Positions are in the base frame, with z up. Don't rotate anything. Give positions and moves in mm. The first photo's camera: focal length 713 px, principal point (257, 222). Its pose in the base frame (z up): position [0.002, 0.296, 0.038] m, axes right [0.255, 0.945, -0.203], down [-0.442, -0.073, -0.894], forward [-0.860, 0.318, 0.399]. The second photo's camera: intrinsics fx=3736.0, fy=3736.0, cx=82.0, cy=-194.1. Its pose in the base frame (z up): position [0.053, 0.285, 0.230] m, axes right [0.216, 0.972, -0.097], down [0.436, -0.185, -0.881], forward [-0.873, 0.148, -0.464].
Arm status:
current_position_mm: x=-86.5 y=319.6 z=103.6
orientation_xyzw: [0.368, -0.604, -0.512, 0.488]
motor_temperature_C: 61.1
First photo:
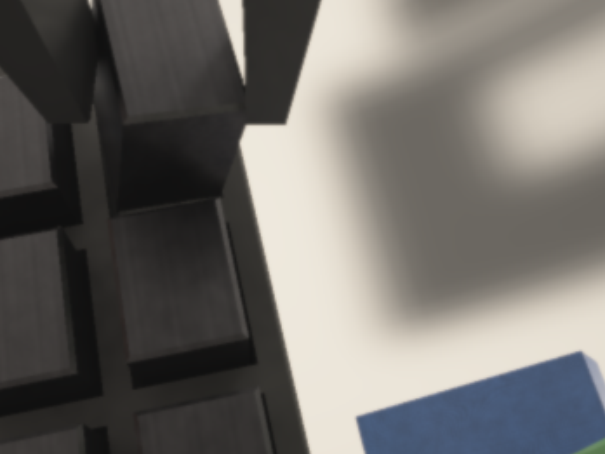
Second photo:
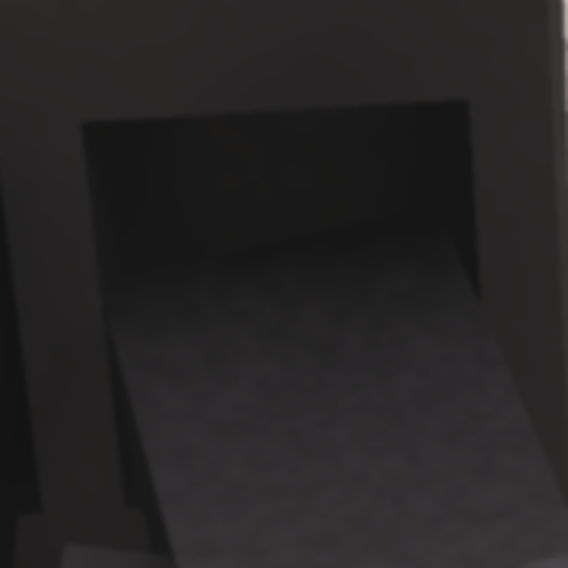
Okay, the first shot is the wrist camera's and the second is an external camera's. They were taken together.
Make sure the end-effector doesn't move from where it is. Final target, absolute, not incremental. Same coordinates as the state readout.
x=-86.5 y=319.6 z=103.6

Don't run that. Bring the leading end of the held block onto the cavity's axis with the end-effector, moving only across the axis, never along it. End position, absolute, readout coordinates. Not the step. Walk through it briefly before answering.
Now at x=-86.5 y=319.6 z=103.6
Move by x=0.0 y=0.1 z=2.9
x: -86.5 + 0.0 = -86.5
y: 319.6 + 0.1 = 319.7
z: 103.6 + 2.9 = 106.5
Final answer: x=-86.5 y=319.7 z=106.5

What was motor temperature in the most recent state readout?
61.1 C
